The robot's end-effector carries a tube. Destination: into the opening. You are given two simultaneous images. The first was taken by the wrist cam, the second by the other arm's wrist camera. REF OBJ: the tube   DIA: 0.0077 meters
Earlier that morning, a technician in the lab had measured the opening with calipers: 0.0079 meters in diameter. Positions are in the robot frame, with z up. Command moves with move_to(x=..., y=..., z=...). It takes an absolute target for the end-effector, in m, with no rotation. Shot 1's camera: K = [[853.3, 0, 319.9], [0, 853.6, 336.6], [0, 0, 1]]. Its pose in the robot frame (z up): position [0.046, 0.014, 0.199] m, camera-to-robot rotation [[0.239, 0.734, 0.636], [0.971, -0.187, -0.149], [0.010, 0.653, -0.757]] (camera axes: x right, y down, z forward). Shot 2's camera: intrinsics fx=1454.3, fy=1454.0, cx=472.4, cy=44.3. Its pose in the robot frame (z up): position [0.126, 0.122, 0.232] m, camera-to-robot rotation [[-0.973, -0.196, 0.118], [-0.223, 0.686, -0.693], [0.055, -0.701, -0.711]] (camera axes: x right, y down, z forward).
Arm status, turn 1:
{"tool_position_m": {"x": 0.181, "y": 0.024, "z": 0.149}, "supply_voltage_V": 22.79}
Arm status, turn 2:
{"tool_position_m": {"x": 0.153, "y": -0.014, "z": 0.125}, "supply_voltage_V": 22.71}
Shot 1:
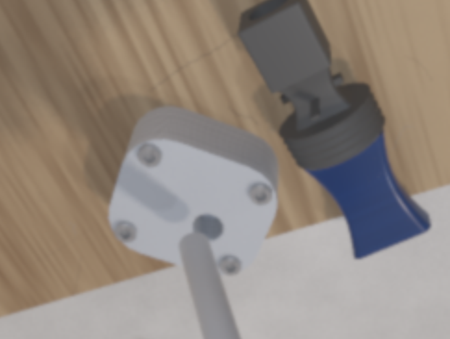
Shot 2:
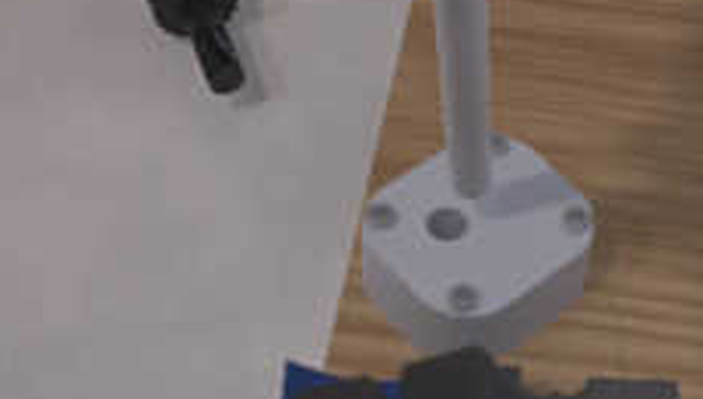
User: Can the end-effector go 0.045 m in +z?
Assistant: move_to(x=0.153, y=-0.014, z=0.170)

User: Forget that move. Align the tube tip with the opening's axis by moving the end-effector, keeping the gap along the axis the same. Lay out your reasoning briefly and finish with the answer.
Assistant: Now at {"x": 0.153, "y": -0.014, "z": 0.125}
Move by {"x": 0.004, "y": 0.001, "z": 0.000}
x: 0.153 + 0.004 = 0.157
y: -0.014 + 0.001 = -0.013
z: 0.125 + 0.000 = 0.125
Answer: move_to(x=0.157, y=-0.013, z=0.125)

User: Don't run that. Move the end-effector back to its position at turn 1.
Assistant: move_to(x=0.181, y=0.024, z=0.149)
